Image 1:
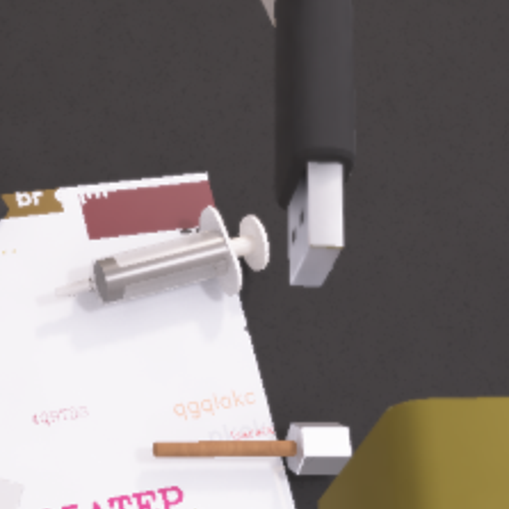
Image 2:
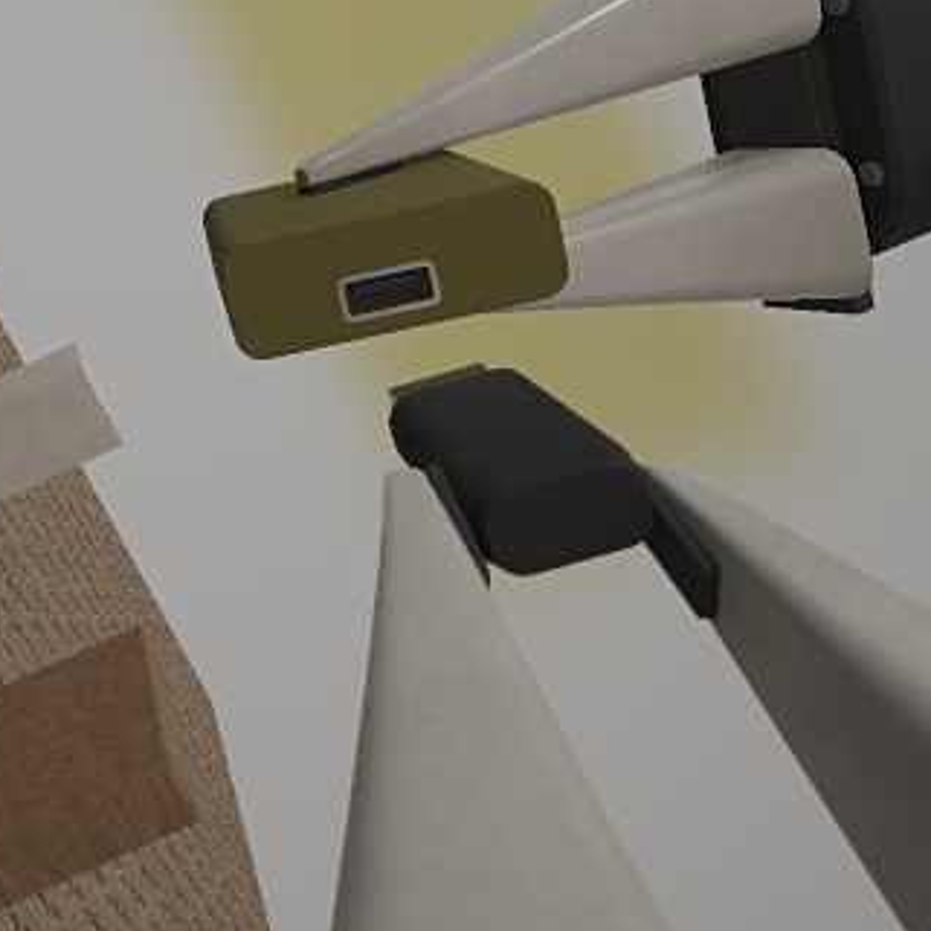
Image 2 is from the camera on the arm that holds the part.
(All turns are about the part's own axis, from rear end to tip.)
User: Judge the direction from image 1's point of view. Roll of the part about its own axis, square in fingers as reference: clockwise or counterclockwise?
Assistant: Clockwise

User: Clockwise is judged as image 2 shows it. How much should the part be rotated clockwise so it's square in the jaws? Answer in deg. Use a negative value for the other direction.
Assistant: +15

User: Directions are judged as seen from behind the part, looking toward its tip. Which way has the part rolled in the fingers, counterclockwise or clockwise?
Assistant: Counterclockwise

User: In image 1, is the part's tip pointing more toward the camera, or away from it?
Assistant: Toward

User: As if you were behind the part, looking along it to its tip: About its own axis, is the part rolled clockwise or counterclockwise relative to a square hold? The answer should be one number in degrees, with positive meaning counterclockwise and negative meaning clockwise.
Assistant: +15
